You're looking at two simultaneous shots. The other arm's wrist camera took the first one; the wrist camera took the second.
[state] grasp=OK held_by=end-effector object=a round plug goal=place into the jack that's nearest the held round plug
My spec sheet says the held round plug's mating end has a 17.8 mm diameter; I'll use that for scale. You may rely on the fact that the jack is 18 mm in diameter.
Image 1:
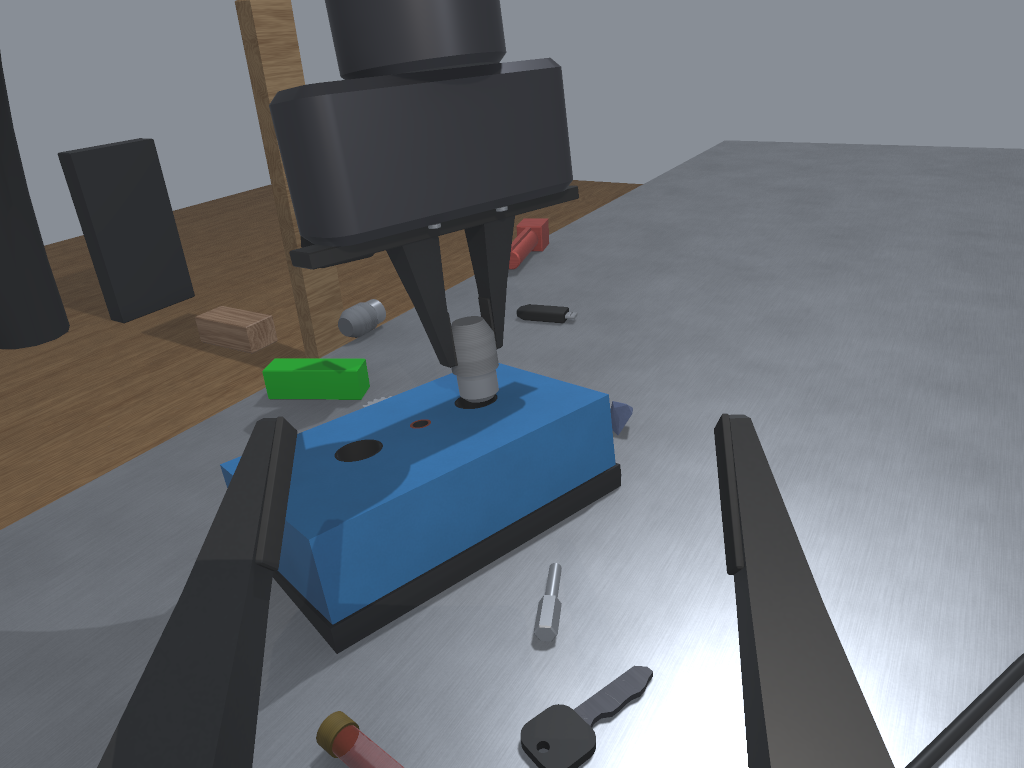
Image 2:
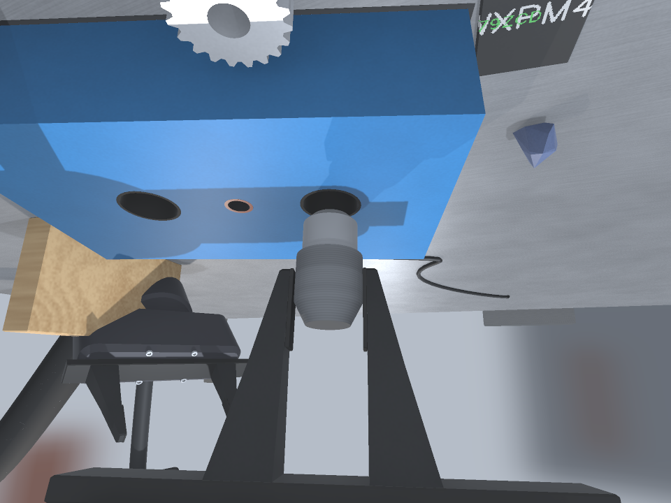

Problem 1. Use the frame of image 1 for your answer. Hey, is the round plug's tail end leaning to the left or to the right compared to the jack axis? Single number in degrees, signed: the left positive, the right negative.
0.0

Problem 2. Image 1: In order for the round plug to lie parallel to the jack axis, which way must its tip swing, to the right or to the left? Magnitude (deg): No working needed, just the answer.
0.0 degrees

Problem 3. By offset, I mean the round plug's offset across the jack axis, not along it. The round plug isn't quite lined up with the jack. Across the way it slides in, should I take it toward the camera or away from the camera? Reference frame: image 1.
away

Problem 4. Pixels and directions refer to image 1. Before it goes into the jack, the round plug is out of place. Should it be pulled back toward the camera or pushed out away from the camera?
Pushed out

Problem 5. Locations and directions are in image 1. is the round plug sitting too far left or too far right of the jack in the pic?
too far right
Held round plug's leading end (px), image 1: (480, 397)
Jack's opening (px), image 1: (476, 400)
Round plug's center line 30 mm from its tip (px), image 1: (469, 333)
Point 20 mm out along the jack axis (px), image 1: (469, 359)
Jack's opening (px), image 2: (330, 205)
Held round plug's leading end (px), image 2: (330, 218)
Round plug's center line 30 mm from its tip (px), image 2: (328, 306)
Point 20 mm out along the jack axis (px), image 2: (329, 262)
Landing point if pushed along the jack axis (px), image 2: (330, 211)
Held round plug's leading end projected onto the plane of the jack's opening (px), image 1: (481, 402)

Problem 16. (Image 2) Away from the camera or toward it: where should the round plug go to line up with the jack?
Toward it
